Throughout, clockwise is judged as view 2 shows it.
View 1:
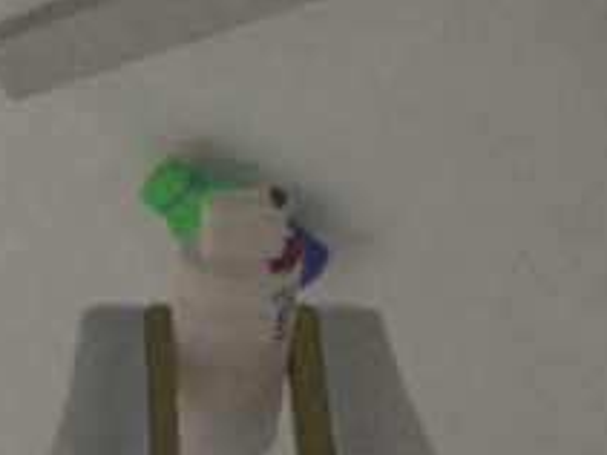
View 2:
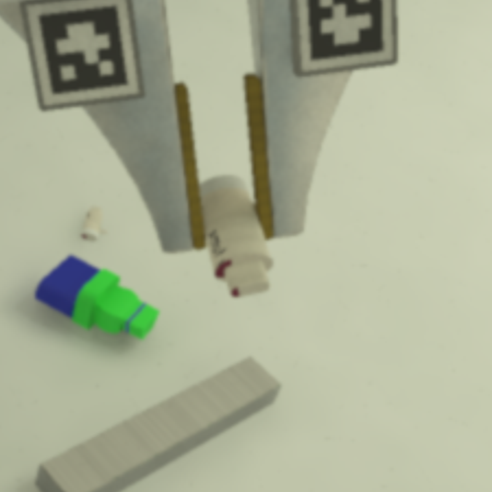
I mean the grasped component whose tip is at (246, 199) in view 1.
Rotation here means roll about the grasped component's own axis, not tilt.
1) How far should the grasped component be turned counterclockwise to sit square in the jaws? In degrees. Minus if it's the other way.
-4
